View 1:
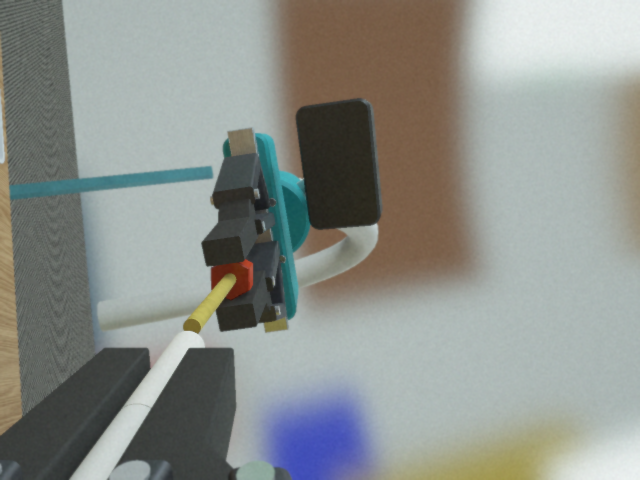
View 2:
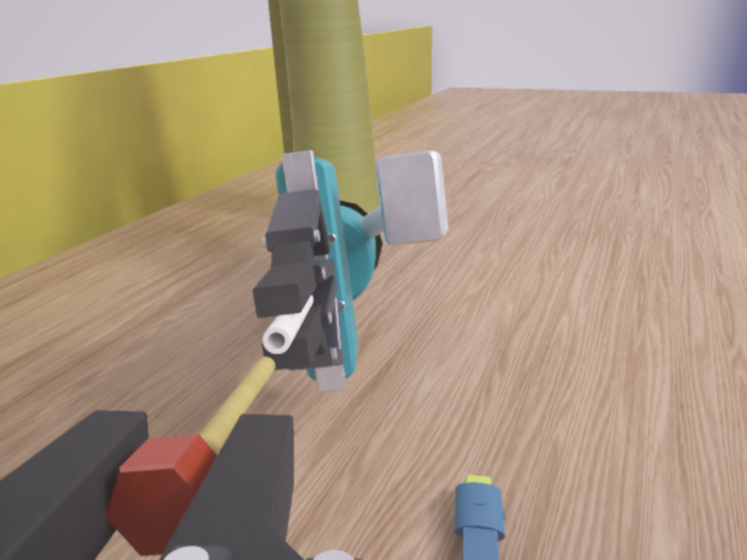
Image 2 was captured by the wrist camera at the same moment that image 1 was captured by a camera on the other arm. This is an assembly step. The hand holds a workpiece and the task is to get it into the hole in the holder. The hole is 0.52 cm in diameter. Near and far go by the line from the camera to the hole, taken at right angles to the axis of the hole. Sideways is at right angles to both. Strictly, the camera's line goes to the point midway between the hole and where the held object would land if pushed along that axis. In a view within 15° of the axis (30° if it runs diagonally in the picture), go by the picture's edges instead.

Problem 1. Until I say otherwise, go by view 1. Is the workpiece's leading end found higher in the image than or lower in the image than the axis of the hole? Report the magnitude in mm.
1 mm lower
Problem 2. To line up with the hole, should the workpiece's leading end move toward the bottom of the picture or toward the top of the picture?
Up
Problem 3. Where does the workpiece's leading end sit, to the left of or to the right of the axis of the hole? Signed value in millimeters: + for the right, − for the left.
-3
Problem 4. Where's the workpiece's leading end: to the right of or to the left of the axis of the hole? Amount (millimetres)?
3 mm left
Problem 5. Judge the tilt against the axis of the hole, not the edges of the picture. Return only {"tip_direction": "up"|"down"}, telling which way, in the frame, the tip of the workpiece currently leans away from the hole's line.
{"tip_direction": "up"}
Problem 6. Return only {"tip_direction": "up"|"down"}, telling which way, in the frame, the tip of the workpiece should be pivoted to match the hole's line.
{"tip_direction": "down"}
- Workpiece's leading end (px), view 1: [191, 327]
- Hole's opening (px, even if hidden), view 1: [188, 346]
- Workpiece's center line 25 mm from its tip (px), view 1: [212, 301]
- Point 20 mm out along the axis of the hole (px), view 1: [207, 316]
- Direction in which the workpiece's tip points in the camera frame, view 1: [0.00, 0.17, -0.99]
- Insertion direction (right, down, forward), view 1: [0.00, 0.22, -0.98]
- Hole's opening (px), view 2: [276, 340]
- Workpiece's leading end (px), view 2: [265, 365]
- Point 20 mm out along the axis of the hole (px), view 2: [261, 363]
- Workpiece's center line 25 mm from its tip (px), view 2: [237, 404]
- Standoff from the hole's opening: 14 mm
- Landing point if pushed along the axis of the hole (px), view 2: [275, 349]
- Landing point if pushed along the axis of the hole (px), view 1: [176, 349]
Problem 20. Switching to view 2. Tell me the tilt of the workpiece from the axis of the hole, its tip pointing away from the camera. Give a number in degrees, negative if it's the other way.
-2
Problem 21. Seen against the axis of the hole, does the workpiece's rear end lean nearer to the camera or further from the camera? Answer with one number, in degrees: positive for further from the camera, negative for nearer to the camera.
+2
